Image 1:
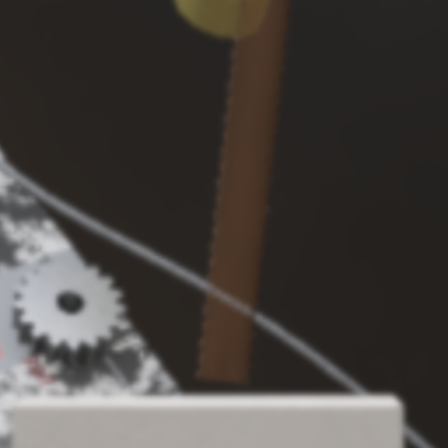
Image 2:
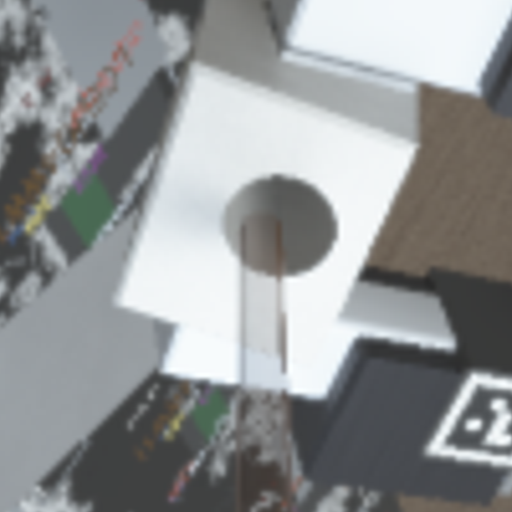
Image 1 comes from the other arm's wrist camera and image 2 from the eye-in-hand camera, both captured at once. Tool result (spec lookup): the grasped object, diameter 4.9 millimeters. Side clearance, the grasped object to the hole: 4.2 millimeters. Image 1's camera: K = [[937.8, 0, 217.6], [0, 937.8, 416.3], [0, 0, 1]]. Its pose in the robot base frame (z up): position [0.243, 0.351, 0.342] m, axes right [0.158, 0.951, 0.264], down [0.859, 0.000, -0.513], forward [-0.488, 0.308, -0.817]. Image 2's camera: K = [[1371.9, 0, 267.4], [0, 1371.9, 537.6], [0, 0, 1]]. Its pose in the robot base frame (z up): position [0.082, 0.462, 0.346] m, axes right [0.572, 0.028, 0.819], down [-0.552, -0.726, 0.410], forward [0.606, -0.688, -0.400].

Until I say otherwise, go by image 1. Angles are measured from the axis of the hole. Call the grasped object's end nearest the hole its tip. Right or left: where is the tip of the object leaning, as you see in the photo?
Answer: left
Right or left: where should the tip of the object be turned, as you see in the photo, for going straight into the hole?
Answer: right
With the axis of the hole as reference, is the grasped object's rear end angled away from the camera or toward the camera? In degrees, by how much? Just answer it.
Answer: toward, 3°
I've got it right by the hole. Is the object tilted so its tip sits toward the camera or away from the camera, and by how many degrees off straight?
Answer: Tip away from the camera, 3°
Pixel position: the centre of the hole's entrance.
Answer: (225, 399)
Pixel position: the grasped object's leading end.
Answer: (222, 380)
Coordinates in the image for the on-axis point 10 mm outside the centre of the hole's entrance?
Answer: (225, 294)
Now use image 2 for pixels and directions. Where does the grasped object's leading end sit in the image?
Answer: (260, 231)
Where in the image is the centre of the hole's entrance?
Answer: (280, 227)
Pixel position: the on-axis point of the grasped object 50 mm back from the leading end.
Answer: (264, 491)
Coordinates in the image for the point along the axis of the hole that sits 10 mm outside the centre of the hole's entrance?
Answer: (274, 275)
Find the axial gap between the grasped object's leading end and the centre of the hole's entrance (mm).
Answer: 1.8 mm
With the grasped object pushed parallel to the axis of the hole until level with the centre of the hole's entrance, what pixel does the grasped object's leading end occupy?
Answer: (261, 223)
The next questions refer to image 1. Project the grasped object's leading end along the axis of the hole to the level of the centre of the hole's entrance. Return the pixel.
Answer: (222, 399)
